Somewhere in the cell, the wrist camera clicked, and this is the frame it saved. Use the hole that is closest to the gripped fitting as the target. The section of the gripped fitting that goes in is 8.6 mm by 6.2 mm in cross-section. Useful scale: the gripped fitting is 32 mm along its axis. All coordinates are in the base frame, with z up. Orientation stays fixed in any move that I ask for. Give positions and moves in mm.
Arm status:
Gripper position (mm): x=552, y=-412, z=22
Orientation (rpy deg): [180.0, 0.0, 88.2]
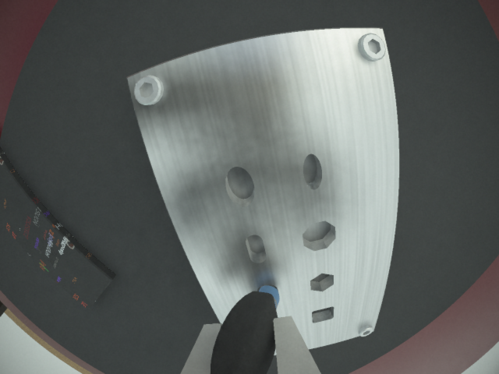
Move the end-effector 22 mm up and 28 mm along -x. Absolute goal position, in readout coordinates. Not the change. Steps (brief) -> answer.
Now at x=552, y=-412, z=22
Move by x=-28, y=0, z=22
x: 552 - 28 = 524
y: -412 + 0 = -412
z: 22 + 22 = 44
So: x=524, y=-412, z=44
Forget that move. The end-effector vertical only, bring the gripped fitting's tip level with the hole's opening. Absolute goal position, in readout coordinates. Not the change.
x=552, y=-412, z=21
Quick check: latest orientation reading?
[180.0, 0.0, 88.2]
